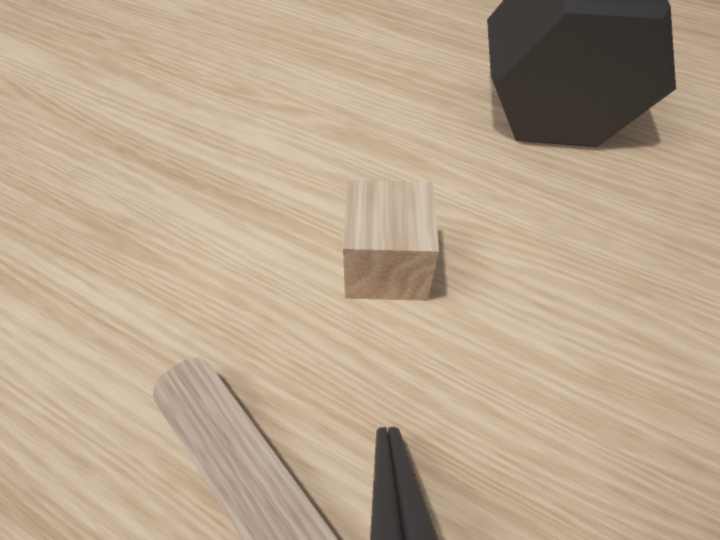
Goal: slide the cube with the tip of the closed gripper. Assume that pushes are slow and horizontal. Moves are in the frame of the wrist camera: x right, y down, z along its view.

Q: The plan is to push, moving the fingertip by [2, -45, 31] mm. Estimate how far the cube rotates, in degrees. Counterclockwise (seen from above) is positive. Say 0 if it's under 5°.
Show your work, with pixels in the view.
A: The push goes from [387, 434] to [387, 273].
In the view, it goes mostly up.
The center of mass is at [388, 241]. Projected to the push's height, it's at [387, 251].
The push's line passes through the center of mass.
Pushing up, through the center of mass, slides it with almost no turn.
Answer: 0
